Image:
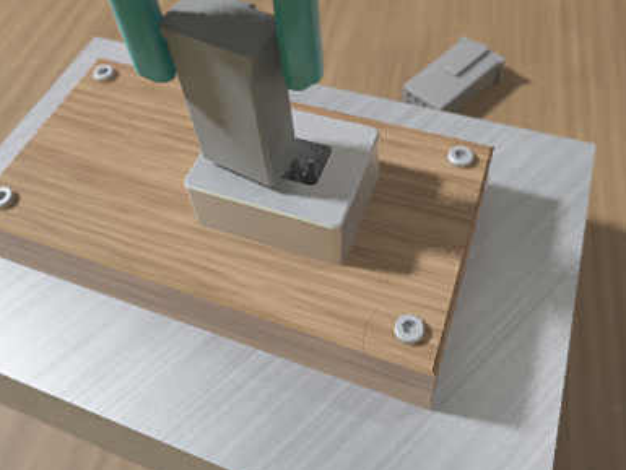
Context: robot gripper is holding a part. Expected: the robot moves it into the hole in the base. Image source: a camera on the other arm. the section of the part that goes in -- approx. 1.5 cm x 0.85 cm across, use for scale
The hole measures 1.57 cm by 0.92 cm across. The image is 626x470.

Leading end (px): [250, 155]

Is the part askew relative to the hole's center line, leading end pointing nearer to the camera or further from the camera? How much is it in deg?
0°
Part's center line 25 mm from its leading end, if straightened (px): [225, 46]

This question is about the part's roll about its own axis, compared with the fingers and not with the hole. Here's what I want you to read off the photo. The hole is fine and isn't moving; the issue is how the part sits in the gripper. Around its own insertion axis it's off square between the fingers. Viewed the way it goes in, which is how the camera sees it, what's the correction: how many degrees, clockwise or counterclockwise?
21 degrees counterclockwise

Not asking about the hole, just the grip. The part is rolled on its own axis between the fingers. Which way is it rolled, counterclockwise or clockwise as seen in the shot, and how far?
Clockwise, 21°
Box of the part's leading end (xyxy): [201, 125, 299, 189]
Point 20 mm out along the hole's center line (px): [269, 73]
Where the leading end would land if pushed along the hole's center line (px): [251, 160]

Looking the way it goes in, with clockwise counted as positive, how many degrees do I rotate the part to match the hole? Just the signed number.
-9

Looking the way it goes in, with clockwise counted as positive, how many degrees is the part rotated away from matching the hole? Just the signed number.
+9
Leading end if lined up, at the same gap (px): [282, 150]
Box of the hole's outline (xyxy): [231, 127, 333, 187]
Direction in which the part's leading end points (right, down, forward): [0.09, 0.66, 0.74]
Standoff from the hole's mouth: 1.4 mm
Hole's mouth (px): [282, 155]
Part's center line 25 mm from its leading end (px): [225, 46]
